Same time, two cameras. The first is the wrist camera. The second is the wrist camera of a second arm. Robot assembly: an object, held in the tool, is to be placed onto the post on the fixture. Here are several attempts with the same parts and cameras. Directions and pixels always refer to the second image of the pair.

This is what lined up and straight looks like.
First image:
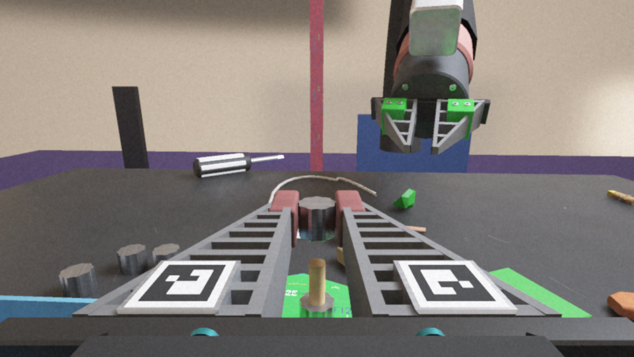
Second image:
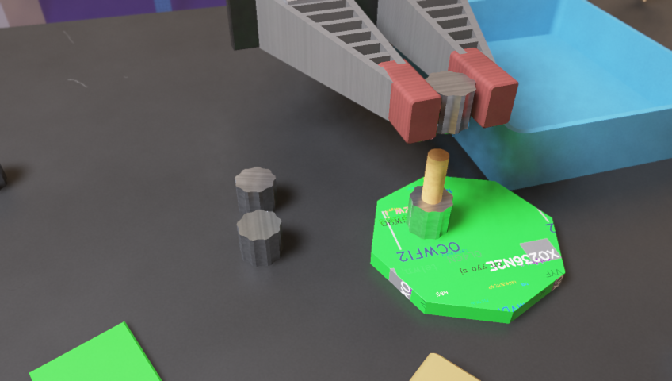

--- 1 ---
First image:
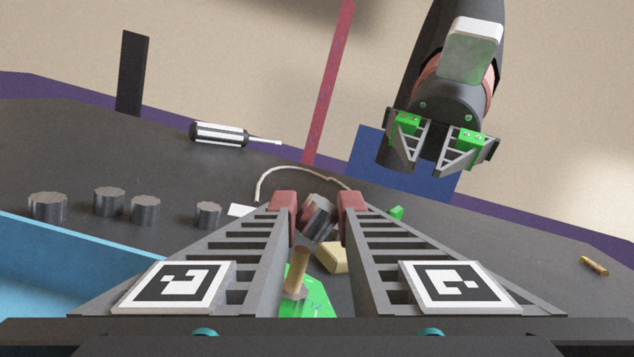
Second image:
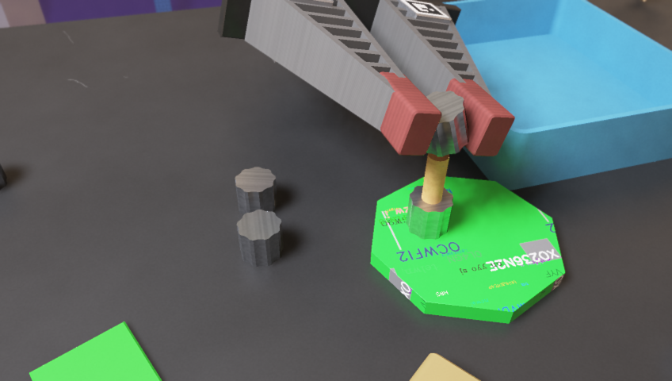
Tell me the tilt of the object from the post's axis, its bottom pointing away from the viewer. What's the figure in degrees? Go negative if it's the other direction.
+10.5
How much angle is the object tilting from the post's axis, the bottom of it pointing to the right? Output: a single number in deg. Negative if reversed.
+15.2

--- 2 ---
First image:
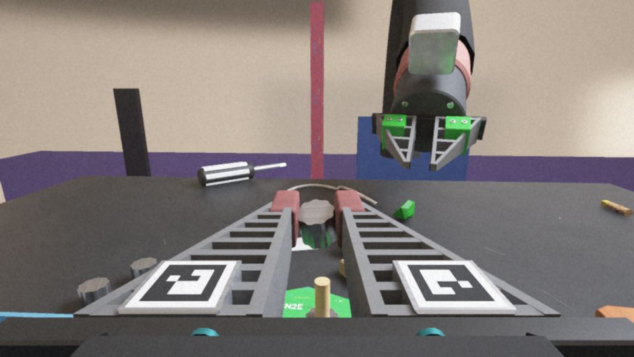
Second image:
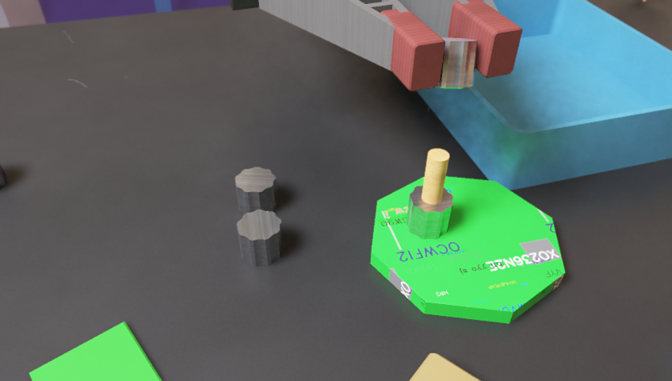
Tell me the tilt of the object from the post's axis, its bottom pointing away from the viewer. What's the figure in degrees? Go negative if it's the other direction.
-20.5
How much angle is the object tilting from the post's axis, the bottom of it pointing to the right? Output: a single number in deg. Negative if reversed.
+4.0

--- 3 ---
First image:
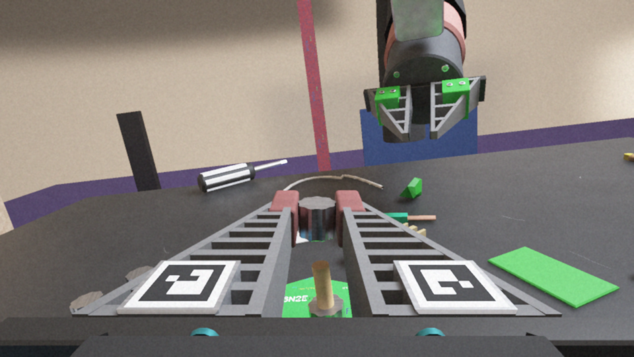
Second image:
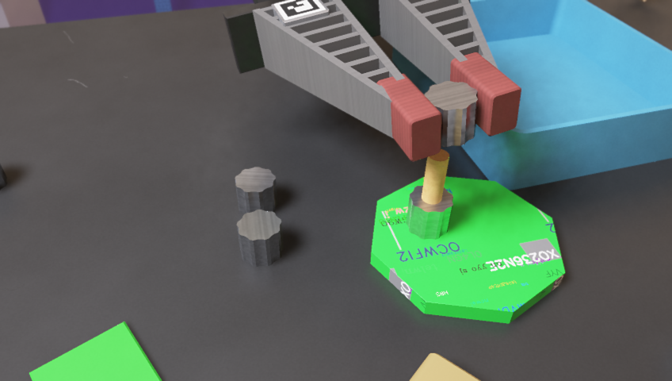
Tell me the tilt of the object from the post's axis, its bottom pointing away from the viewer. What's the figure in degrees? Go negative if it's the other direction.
+4.0
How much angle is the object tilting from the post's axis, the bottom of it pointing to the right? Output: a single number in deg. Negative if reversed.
+6.2
